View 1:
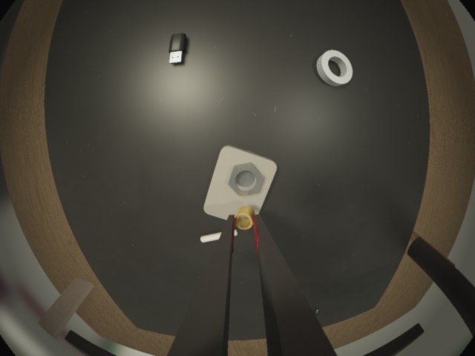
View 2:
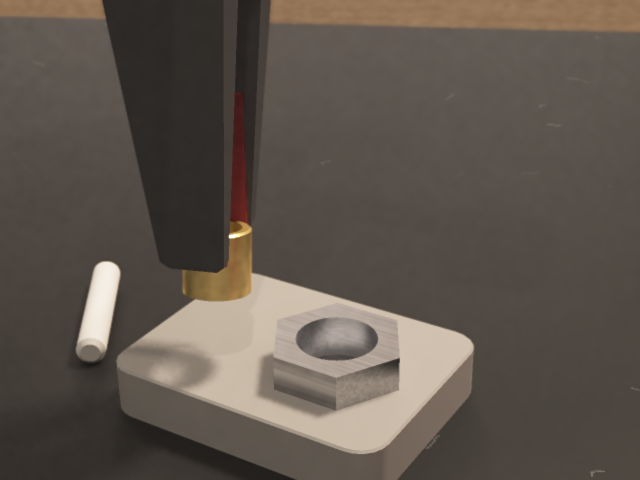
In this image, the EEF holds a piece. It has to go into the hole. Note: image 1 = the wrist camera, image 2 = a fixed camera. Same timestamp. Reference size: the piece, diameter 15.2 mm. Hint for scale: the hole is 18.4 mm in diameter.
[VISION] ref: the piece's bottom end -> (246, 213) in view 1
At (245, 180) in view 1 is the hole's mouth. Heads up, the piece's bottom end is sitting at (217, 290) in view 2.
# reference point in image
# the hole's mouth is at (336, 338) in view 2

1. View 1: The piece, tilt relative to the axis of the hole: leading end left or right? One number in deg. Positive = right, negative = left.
11

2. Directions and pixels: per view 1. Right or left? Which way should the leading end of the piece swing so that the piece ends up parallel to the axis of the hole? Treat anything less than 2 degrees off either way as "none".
left

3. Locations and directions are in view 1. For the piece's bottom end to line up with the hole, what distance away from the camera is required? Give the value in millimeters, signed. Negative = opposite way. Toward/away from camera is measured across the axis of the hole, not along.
-27.0
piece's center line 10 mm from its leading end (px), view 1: (244, 219)
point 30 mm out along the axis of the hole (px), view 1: (247, 192)
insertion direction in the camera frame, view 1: [0.01, -0.27, 0.96]
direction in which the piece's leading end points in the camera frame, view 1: [0.20, -0.28, 0.94]
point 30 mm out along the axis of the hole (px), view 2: (336, 216)
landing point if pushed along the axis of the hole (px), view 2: (219, 326)
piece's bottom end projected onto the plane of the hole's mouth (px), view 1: (246, 209)
